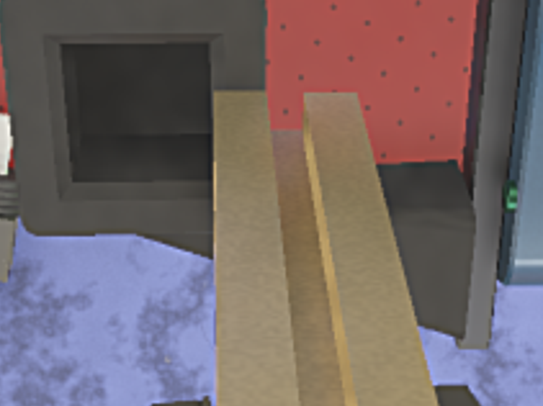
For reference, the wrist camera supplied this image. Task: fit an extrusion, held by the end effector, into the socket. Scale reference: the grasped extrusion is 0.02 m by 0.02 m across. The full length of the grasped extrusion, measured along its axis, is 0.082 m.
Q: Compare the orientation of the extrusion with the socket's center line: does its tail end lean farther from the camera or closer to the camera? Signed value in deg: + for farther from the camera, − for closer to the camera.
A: 0
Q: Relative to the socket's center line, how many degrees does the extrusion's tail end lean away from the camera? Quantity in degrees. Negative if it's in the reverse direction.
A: 0
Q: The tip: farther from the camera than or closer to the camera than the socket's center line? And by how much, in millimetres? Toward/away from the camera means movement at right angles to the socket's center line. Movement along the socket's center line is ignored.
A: farther, 5.5 mm
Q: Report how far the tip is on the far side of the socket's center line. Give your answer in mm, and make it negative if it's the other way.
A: 5.5
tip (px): [283, 159]
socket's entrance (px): [138, 120]
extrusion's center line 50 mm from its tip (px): [304, 337]
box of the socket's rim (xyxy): [58, 47, 213, 188]
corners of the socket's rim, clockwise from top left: [58, 48], [209, 47], [213, 186], [70, 188]
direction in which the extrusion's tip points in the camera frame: [-0.04, -0.56, 0.82]
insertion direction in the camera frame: [-0.04, -0.56, 0.82]
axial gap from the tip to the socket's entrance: 1.1 mm
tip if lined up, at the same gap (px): [138, 122]
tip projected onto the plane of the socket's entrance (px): [282, 156]
